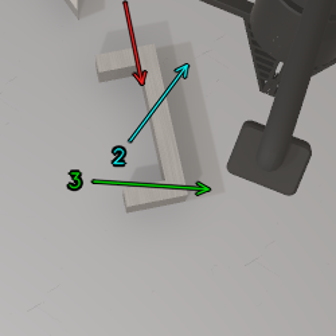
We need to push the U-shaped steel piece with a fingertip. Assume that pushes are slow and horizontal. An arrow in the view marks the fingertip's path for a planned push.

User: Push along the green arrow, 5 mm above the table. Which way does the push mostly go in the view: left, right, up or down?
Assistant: right

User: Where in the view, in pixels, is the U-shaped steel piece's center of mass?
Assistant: (150, 126)

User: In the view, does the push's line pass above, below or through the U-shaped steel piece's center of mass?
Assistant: Below it

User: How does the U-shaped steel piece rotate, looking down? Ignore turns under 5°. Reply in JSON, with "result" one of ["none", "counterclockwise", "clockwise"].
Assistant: {"result": "counterclockwise"}
